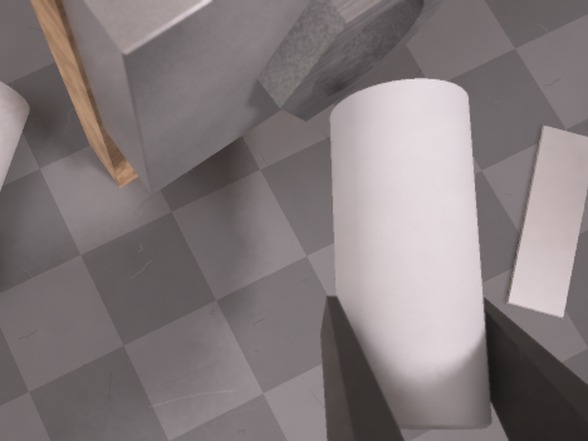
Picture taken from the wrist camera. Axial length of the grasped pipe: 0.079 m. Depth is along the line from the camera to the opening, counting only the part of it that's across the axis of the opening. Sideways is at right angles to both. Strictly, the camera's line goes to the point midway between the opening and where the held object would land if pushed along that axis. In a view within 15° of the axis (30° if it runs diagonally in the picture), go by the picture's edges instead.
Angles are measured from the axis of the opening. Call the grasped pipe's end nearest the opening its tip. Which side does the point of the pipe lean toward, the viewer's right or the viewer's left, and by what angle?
The viewer's right, 30°

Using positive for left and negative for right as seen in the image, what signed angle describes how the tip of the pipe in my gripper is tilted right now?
-30°
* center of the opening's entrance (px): [366, 51]
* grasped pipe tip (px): [396, 112]
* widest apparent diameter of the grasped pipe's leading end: 139 px
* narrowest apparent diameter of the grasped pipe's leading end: 57 px
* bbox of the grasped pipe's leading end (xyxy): [330, 78, 468, 138]
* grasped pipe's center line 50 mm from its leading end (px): [406, 304]
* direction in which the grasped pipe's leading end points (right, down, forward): [0.00, -0.99, 0.15]
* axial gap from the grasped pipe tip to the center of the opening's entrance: 17 mm
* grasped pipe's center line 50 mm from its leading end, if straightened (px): [521, 268]
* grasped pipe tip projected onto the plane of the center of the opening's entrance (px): [355, 60]
